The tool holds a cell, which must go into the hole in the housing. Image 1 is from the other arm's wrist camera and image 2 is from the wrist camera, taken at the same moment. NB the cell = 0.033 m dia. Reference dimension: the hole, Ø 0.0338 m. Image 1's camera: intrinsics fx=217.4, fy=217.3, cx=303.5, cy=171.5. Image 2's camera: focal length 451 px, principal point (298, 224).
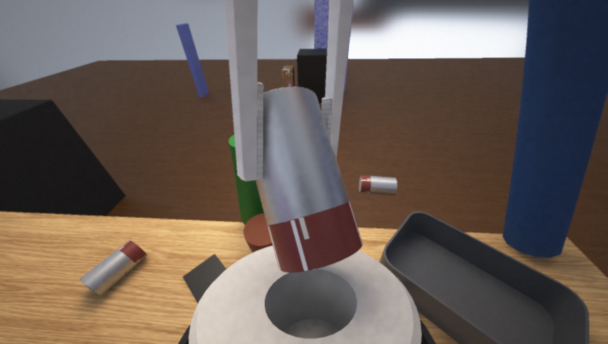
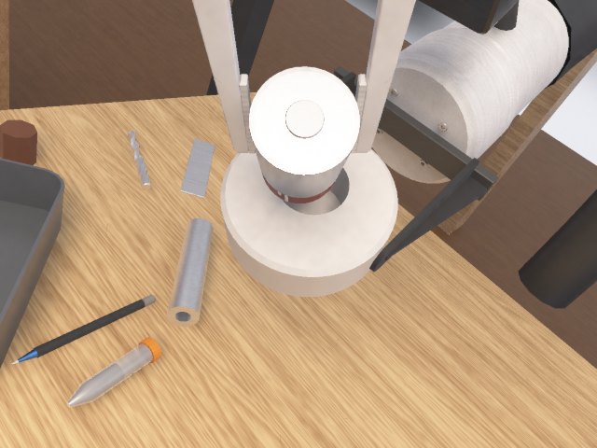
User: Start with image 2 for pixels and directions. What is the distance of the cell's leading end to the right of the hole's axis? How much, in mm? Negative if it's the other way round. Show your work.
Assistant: Tip at (299, 165), hole at (312, 182)
Gap along the axis ≈ 13.8 mm
Pushed straight in, it lands at (298, 183)
Its miss has a component of 14.3 px to the left
Scale that way ≈ 2.19 px/mm
Offset = 14.3 / 2.19 = 6.5 mm
So: -6.5

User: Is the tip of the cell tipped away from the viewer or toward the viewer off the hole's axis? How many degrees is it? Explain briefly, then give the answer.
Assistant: If it were straight, the cell would be seen about 35° from end-on
It's seen about 13° from end-on
Its rear end leans 35 - 13 = 22° toward the viewer, so its tip points away from the viewer
So: Away, 22°

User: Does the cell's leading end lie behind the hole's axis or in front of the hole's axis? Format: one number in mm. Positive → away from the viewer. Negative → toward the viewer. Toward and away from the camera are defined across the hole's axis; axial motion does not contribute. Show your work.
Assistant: Image 2: tip at (299, 165), hole at (312, 182)
Image 1: tip at (320, 254), hole at (310, 296)
Let g be the gap along the axis, d the offset away from image 2's camera, and s the offset to the right in image 2
s ≈ -6.5 mm
In image 2 it looks 6.4 mm out along the axis: 0.55 g + 0.83 d + 0.02 s = 6.4
In image 1 it looks 13.8 mm out along the axis: 0.77 g - 0.51 d - 0.39 s = 13.8
Solving: g = 13.8 mm, d = -1.3 mm
So: -1.3

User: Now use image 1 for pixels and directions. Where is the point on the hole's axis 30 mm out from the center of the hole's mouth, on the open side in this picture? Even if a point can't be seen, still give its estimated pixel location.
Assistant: (308, 220)

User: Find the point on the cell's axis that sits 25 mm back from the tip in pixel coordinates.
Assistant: (302, 191)

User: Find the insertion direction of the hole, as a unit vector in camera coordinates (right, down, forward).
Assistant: [0.03, 0.98, 0.18]

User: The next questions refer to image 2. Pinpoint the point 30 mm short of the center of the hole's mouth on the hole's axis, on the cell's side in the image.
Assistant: (318, 141)

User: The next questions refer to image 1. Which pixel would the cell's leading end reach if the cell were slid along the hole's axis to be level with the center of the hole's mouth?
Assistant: (321, 286)
